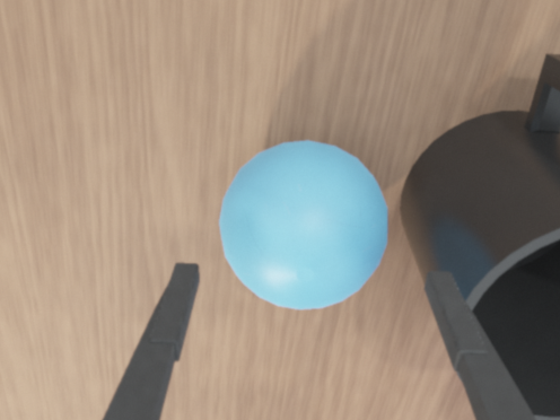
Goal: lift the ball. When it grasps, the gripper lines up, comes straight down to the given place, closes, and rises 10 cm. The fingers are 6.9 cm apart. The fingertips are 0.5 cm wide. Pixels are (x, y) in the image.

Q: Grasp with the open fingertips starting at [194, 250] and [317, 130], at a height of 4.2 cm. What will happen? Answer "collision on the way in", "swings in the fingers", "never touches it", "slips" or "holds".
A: slips
